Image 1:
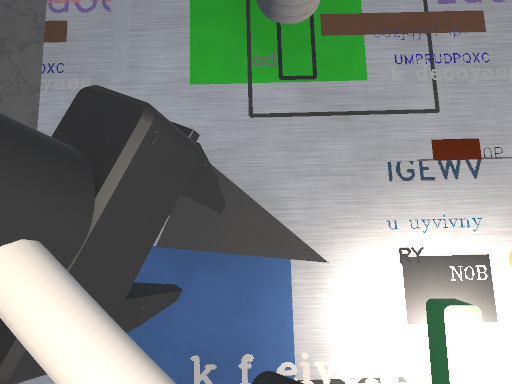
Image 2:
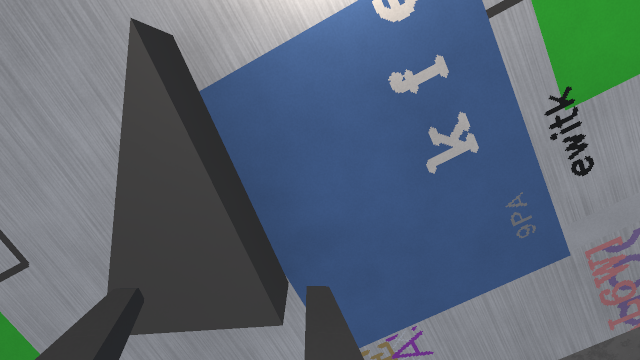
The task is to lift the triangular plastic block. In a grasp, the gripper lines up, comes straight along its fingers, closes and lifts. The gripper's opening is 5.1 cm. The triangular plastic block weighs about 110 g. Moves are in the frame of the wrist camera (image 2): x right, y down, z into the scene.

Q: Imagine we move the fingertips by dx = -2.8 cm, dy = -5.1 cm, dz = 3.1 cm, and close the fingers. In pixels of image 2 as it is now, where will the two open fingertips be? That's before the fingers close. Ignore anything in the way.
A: (115, 139) and (240, 139)

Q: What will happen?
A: It's held firmly, and lifts cleanly.
